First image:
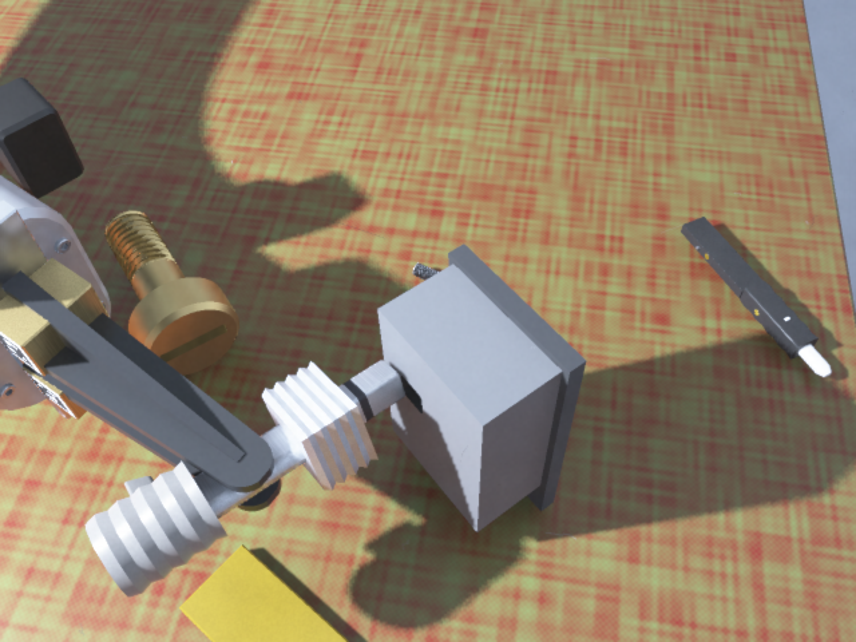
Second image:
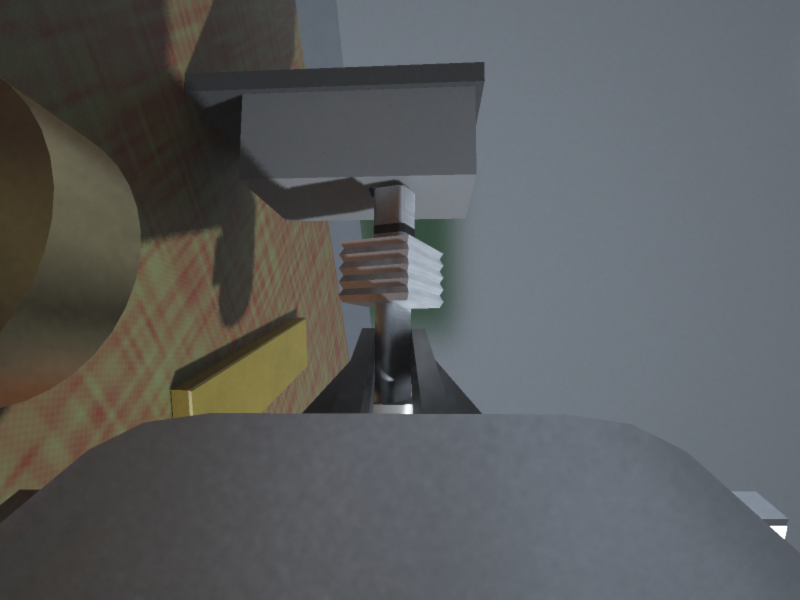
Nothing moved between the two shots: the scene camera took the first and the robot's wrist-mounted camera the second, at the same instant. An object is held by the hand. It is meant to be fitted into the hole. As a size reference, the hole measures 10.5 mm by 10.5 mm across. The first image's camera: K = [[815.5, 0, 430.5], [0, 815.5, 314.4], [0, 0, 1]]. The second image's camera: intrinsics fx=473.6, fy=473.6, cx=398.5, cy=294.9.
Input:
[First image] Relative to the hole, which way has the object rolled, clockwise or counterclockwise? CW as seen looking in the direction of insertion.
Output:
counterclockwise
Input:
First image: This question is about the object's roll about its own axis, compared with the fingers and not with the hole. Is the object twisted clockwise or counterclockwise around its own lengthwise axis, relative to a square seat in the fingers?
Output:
counterclockwise
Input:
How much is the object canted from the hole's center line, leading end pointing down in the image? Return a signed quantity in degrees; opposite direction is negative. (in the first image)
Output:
0
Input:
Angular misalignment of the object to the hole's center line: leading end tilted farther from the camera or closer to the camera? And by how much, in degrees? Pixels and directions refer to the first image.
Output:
0°
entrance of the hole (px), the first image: (411, 394)
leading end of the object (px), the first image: (393, 377)
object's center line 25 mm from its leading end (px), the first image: (322, 423)
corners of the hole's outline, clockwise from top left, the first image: (400, 373), (421, 397), (423, 415), (402, 392)
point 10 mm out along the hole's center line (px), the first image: (384, 412)
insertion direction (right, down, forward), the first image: [0.80, -0.49, 0.34]
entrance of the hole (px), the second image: (386, 192)
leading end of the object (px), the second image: (394, 191)
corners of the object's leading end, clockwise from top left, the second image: (373, 188), (402, 184), (415, 193), (387, 197)
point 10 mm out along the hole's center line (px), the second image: (385, 222)
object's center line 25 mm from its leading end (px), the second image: (394, 271)
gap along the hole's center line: 2 mm
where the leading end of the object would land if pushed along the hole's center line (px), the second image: (394, 185)
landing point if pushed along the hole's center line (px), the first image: (398, 374)
